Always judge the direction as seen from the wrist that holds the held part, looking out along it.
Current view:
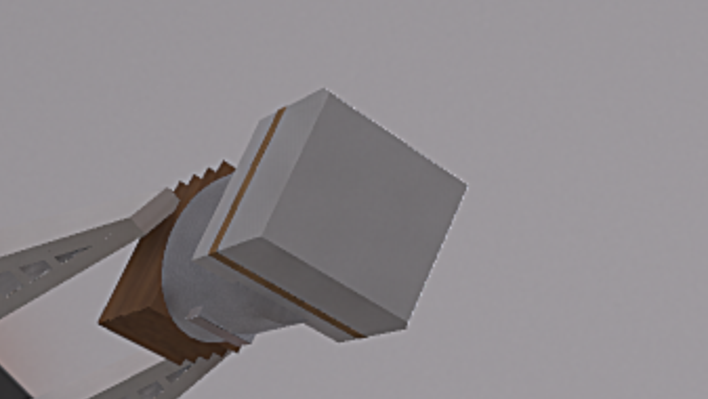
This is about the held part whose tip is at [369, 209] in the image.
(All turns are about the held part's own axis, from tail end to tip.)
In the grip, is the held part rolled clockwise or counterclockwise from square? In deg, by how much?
22° clockwise
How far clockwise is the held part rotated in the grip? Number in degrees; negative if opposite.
22
